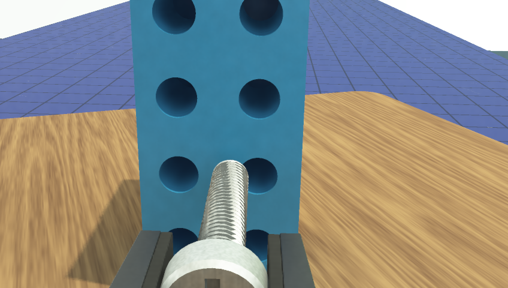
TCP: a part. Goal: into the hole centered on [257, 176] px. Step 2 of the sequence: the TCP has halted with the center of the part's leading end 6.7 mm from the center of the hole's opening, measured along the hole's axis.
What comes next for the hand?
Shift the part 8 mm to the right and 2 mm away from the viewer. Then slide it straight in.

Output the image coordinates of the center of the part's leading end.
(230, 176)

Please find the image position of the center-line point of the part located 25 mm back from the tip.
(224, 218)

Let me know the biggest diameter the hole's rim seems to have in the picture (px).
40 px

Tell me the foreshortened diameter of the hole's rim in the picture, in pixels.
36 px

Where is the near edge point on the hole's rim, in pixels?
(259, 157)

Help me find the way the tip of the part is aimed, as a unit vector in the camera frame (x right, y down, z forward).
[0.01, -0.33, 0.94]

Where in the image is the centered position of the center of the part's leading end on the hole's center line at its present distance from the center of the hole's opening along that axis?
(257, 185)

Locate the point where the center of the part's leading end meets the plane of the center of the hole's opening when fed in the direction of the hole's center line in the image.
(231, 166)
